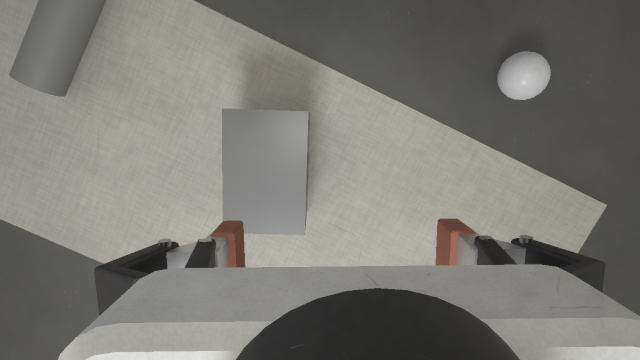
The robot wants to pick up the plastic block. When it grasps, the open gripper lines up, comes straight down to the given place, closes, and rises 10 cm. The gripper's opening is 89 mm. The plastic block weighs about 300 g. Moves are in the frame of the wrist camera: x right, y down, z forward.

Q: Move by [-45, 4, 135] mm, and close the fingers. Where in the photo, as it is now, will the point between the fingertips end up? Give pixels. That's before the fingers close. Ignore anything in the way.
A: [277, 222]

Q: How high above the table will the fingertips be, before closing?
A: 25 mm

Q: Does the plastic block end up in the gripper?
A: Yes.

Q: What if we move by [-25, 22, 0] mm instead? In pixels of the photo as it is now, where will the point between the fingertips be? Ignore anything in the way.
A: [287, 293]

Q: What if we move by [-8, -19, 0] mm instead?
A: [322, 205]

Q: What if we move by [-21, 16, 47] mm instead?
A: [300, 260]

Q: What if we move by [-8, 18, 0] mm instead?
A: [322, 284]
